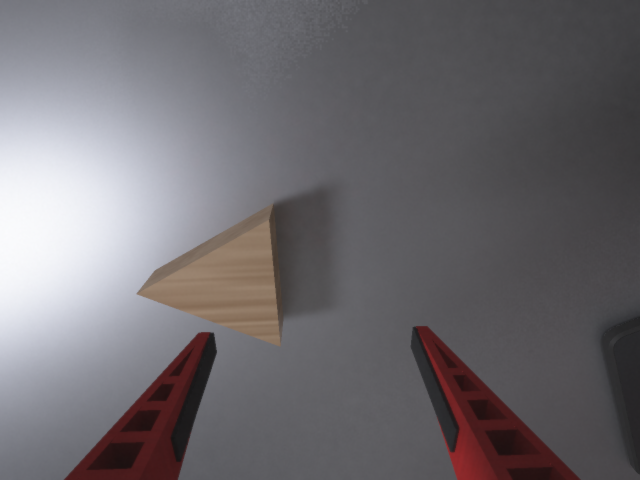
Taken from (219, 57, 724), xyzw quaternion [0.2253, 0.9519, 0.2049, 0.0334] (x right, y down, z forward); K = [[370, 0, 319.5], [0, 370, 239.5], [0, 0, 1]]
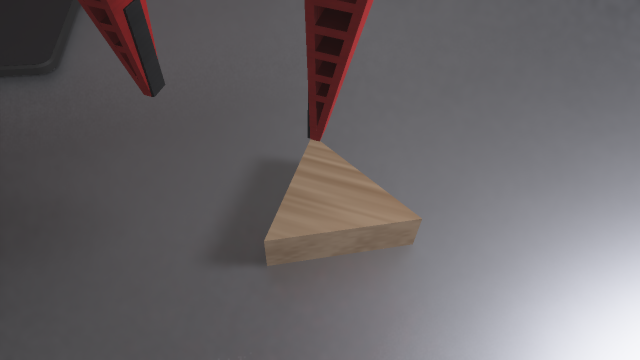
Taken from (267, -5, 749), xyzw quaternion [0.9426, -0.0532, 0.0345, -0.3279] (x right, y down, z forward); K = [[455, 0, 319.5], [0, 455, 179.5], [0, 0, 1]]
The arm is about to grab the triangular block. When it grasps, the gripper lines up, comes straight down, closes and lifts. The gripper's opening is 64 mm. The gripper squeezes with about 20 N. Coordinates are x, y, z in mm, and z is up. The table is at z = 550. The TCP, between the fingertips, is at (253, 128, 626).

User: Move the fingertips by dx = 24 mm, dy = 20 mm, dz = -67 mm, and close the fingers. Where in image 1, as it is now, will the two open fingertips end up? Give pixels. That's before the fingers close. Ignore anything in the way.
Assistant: (226, 301) and (349, 298)

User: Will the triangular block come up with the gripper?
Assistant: No

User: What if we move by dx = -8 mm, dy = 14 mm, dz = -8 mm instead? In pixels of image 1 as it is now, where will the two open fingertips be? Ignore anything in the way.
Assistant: (262, 347) and (440, 342)

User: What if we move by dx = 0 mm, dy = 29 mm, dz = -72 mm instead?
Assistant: (276, 291) and (396, 288)
